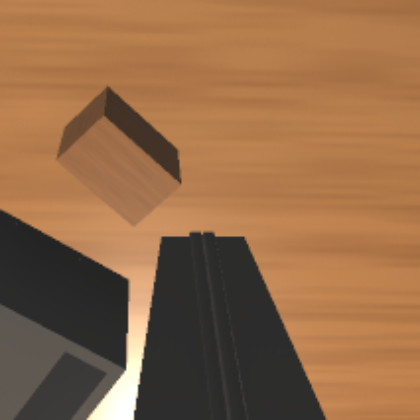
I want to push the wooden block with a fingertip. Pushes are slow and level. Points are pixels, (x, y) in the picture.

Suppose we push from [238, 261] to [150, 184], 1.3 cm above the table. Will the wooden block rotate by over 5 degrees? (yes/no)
no
